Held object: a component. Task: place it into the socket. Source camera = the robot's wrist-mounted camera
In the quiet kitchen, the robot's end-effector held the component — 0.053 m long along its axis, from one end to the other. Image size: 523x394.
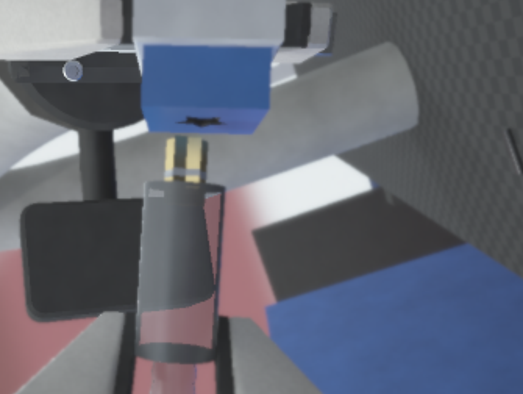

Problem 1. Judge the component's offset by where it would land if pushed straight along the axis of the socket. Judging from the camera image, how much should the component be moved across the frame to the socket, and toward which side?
2 mm toward the right
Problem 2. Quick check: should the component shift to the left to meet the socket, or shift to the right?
It should shift to the right.
